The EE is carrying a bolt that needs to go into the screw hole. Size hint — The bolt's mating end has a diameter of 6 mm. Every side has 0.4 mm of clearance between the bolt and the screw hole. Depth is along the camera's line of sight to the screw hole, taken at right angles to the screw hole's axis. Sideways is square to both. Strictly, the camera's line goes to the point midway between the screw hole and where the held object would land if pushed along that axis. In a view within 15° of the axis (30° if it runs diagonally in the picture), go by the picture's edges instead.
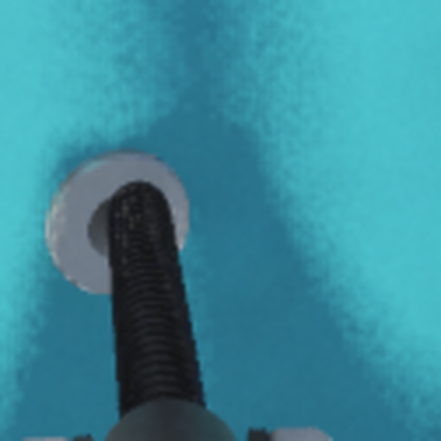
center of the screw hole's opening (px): (120, 226)
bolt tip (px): (138, 211)
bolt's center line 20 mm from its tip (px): (151, 320)
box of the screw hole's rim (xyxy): [87, 193, 153, 259]
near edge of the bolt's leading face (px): (124, 183)
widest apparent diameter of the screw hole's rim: 70 px
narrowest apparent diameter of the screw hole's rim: 61 px
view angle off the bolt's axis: 22 degrees
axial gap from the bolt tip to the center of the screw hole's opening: 11 mm
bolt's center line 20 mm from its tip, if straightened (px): (210, 346)

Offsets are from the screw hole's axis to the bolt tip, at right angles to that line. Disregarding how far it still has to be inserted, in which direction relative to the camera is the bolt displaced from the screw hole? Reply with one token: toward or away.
toward

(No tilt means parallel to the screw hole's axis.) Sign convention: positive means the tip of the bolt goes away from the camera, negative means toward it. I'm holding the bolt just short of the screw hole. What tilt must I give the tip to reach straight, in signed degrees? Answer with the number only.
-12
